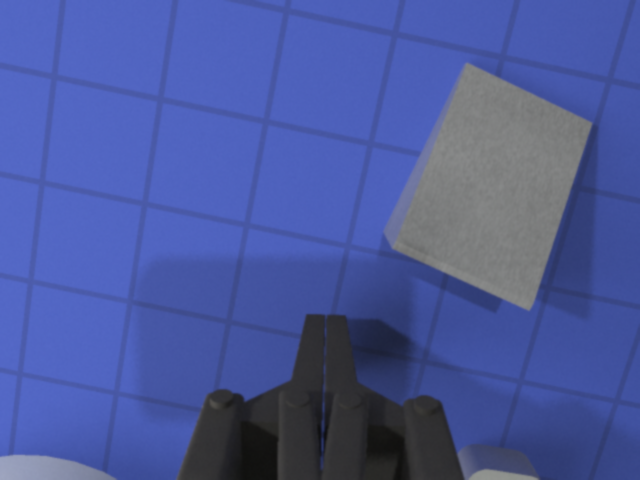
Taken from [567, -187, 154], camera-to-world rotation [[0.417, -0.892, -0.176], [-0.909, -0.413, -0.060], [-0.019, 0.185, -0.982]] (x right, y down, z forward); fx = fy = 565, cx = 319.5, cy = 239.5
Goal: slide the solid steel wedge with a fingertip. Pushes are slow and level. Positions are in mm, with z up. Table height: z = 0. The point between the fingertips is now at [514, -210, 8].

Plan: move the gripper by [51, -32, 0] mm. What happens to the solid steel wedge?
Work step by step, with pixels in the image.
The push goes from [324, 351] to [517, 232].
In the image, it goes mostly right.
The center of mass is at [480, 203].
The push's line passes below the center of mass.
Pushing right, below the center of mass, turns it counterclockwise.
Answer: It slides, and turns counterclockwise by about 25° (seen from above).
